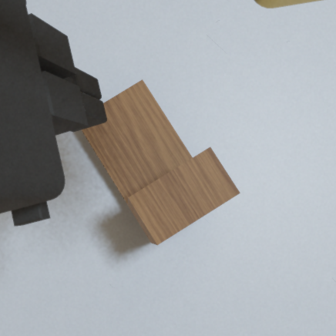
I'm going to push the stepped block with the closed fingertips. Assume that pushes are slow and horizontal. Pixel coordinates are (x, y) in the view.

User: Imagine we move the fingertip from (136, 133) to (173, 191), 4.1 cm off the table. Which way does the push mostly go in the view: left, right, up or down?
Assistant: down

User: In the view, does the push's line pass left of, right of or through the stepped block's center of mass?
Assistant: Through it

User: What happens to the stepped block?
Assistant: It slides along with almost no turn.
